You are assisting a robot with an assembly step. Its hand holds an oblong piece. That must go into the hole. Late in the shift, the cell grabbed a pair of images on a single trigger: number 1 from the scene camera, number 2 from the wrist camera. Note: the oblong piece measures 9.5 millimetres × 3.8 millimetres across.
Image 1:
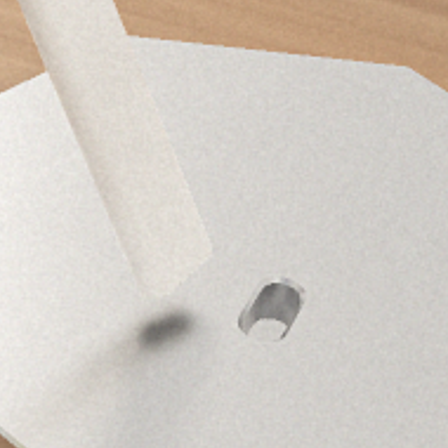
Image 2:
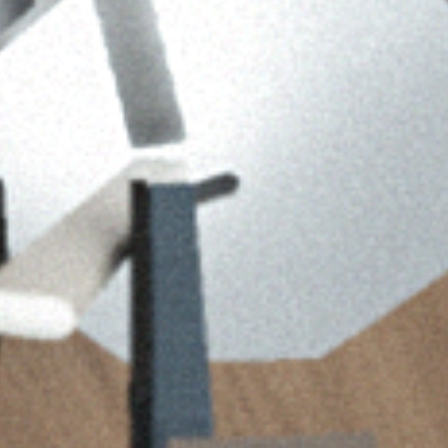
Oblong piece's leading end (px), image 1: (177, 274)
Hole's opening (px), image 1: (272, 308)
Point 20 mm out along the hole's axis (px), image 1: (309, 153)
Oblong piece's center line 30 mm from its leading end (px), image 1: (73, 18)
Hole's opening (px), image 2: (206, 191)
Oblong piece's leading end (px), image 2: (159, 168)
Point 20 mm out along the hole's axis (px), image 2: (218, 281)
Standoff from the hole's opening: 4 mm
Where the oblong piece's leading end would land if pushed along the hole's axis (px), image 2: (158, 154)
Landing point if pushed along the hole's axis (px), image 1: (172, 300)

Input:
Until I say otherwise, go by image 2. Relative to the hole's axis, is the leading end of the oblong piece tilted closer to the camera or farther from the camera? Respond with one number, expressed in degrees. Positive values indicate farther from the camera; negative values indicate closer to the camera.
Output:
28.6

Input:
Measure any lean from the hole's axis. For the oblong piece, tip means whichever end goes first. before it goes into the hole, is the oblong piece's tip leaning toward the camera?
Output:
no

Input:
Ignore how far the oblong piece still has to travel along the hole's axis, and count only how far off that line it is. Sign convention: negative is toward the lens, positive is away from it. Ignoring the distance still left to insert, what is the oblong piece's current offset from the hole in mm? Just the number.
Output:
-8

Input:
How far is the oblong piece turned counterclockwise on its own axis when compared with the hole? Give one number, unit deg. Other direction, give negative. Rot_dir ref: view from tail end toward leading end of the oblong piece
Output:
-20.4

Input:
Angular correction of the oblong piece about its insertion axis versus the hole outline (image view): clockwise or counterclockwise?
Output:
counterclockwise

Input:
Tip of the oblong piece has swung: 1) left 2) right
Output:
2

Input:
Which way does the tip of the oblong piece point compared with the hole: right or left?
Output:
Right
